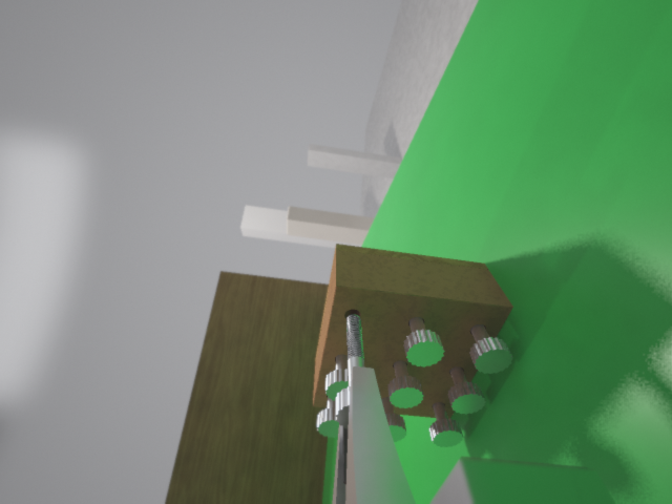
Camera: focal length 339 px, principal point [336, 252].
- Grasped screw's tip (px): [353, 319]
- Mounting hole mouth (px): [352, 315]
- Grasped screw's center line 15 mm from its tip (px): [355, 347]
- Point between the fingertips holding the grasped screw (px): [355, 390]
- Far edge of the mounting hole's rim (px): [353, 321]

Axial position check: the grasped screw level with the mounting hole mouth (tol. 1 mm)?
No

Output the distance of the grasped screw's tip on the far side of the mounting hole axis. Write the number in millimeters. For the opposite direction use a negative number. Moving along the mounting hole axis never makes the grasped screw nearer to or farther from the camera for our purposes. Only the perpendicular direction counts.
-1
